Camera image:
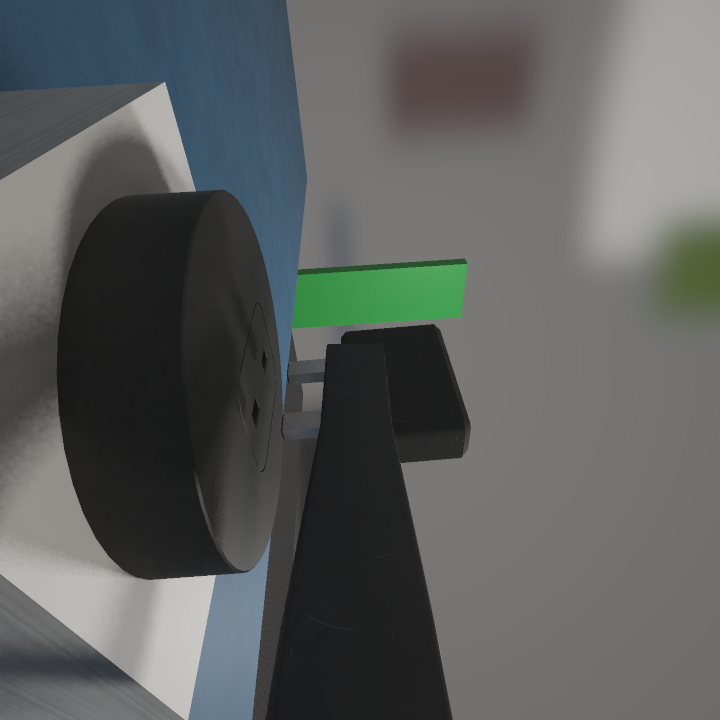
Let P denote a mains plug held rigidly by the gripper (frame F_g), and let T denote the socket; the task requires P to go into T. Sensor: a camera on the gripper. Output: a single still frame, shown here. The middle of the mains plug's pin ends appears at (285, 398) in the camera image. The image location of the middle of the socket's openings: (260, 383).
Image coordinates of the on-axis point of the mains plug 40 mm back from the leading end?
(421, 386)
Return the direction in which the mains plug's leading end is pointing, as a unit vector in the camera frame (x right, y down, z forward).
[-1.00, 0.09, 0.00]
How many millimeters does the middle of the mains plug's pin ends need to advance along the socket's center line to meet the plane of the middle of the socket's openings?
7.1 mm
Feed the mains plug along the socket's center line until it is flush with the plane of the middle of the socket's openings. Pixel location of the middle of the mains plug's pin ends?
(261, 400)
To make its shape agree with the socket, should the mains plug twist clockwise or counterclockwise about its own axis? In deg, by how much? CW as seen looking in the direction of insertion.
0 degrees
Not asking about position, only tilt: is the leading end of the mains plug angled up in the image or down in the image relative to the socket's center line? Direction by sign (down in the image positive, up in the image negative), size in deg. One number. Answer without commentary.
1
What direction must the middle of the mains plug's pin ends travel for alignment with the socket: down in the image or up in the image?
up
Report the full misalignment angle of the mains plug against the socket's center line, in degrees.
1 degree
